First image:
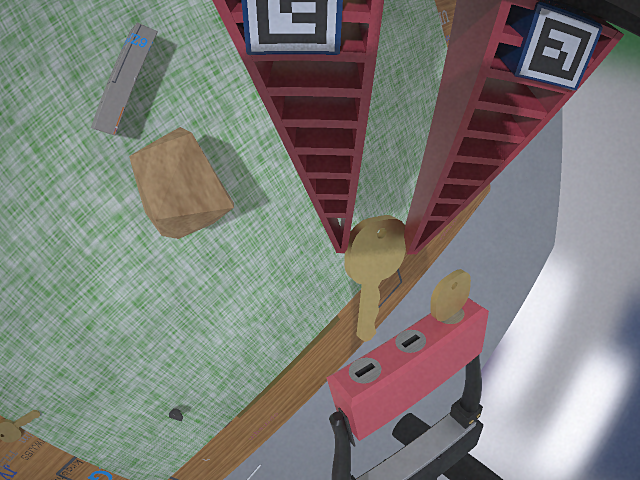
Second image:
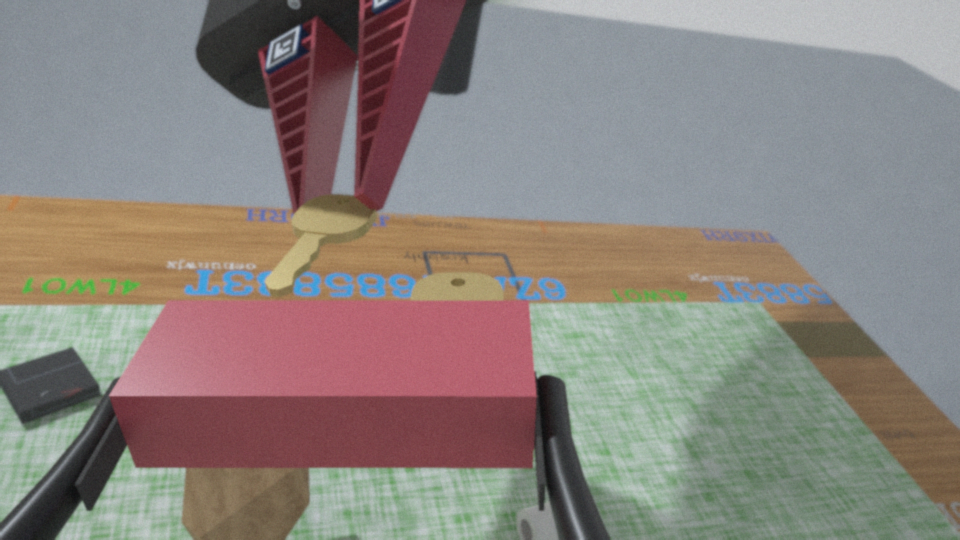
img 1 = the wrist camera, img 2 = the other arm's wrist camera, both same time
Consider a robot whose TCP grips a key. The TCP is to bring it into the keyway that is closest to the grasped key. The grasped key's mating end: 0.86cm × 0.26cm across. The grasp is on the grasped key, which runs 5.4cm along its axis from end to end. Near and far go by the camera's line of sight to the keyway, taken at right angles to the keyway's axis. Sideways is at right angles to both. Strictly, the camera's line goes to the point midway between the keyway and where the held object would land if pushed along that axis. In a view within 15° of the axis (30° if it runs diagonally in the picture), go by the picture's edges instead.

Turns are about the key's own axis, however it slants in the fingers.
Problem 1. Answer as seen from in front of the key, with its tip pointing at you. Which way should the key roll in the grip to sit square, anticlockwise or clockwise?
anticlockwise
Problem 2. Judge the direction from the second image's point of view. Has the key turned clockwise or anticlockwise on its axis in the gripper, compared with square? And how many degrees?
clockwise, 27°
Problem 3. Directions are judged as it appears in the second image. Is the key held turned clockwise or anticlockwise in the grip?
clockwise
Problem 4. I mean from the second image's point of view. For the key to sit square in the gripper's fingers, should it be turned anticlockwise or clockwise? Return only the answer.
anticlockwise
